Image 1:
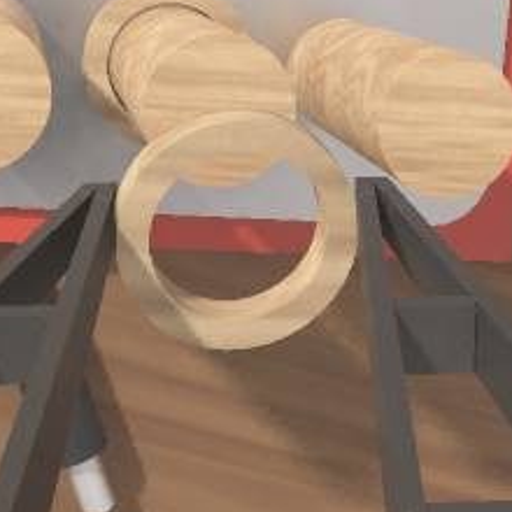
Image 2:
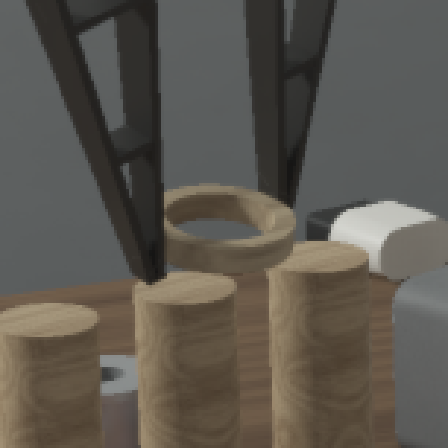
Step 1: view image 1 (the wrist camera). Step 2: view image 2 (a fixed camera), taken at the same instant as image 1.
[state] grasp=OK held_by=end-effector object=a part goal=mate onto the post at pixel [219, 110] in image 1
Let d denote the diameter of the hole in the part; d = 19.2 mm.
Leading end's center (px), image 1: (232, 219)
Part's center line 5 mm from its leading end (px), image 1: (239, 237)
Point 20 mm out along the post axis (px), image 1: (249, 138)
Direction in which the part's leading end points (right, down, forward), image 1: [-0.22, -0.26, 0.94]
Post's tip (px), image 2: (184, 287)
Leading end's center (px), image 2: (218, 242)
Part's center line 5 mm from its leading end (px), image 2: (219, 216)
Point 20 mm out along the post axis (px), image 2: (180, 179)
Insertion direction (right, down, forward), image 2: [0.04, 0.97, 0.23]
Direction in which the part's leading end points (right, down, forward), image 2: [-0.04, 0.94, 0.35]
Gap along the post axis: 11 mm
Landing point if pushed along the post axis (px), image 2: (220, 302)
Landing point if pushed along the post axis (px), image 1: (217, 199)
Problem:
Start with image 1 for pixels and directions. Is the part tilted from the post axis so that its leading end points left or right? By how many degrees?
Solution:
0 degrees
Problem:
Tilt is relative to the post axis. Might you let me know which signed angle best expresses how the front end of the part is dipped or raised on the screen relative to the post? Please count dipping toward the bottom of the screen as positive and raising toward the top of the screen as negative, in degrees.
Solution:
-9°
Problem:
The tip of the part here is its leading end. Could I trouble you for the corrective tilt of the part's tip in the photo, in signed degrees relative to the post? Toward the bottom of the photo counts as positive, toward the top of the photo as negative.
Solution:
+9°
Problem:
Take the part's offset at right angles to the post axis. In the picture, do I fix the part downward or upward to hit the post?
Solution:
Fix it upward in the picture.
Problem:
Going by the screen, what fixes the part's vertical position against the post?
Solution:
Bring it higher
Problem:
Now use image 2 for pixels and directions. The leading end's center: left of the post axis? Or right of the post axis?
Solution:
Right
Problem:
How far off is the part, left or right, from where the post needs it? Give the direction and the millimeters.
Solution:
6 mm right
